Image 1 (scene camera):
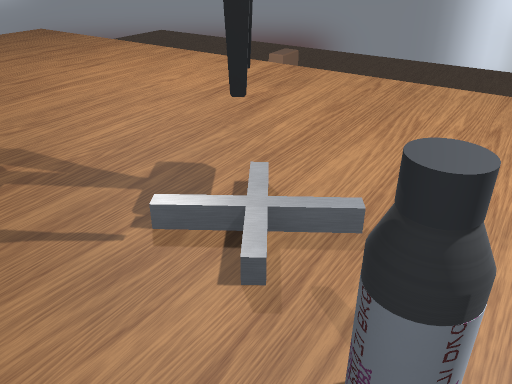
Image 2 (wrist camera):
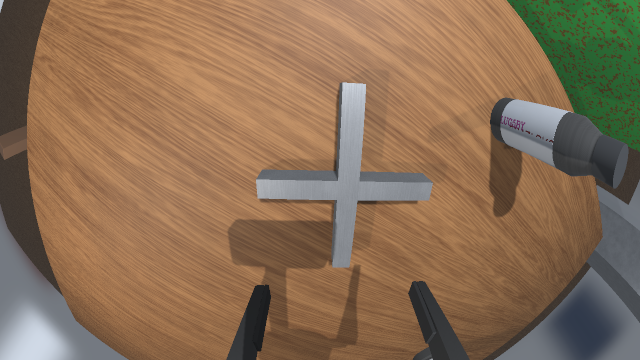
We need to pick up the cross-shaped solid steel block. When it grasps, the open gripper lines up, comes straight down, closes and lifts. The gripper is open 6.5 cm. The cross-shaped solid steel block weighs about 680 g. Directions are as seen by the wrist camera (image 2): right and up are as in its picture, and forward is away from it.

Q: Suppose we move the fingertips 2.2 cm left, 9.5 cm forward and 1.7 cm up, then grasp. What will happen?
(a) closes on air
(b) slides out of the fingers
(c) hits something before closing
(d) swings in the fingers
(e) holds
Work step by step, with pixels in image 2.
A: Open fingertips: (267, 219) and (344, 220)
Their height above the table: 1.1 cm
Way in: a finger hits the cross-shaped solid steel block at (348, 222).
Answer: c

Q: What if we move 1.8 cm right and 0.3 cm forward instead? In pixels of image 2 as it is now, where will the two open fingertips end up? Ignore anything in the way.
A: (311, 289) and (440, 280)

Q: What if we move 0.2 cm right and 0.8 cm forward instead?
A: (276, 283) and (407, 280)
